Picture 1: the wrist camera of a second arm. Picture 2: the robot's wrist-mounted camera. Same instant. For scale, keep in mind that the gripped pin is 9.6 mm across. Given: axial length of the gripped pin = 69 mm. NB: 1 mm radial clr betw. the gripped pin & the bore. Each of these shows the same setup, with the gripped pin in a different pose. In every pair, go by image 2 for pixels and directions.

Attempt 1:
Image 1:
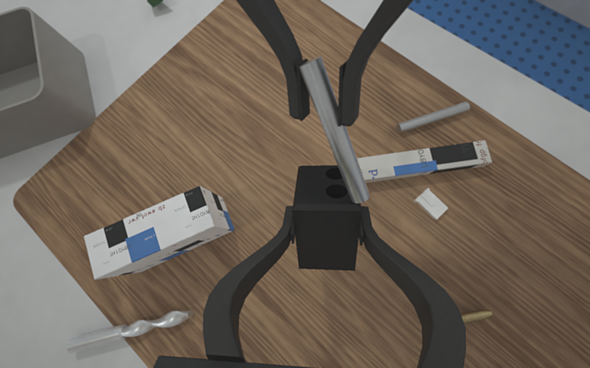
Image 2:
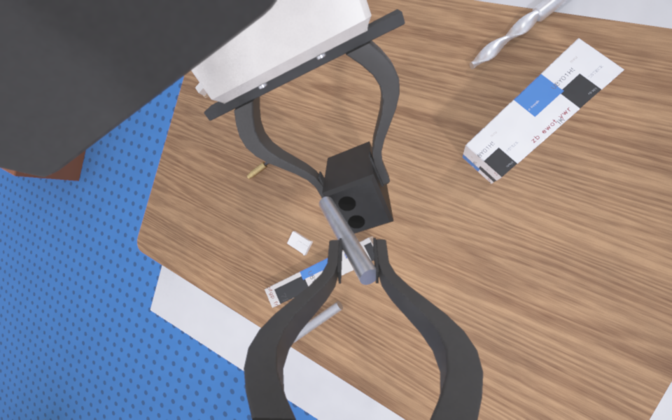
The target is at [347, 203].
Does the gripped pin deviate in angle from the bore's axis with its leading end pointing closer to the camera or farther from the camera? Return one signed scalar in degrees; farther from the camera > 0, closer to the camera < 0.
4
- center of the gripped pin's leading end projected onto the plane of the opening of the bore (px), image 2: [326, 201]

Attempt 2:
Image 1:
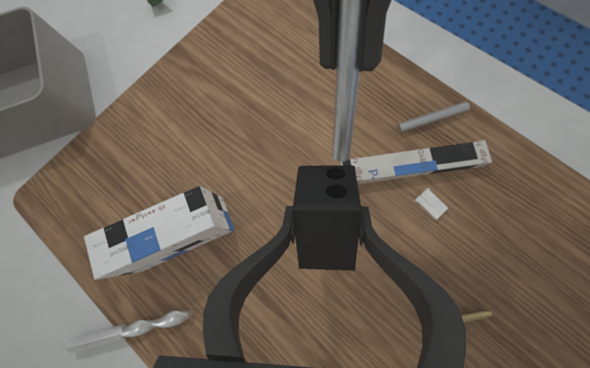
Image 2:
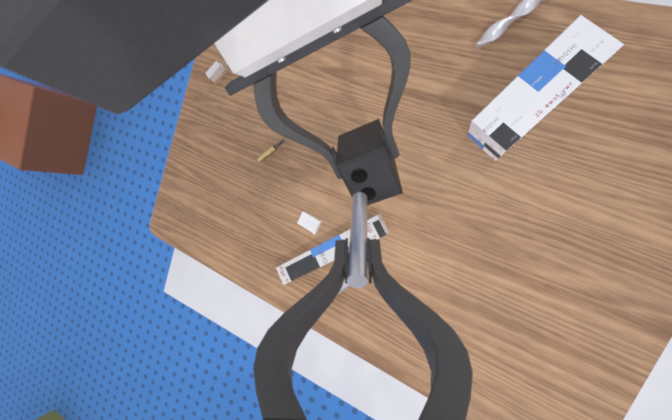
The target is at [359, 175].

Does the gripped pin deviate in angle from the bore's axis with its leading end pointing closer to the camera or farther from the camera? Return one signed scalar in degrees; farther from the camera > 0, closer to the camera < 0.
0
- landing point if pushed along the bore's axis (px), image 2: [359, 182]
